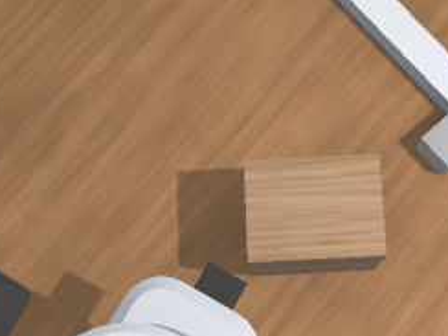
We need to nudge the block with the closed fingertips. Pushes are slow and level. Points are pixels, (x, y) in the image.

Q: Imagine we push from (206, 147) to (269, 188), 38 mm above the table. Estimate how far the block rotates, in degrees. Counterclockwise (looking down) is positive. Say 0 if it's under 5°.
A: 0
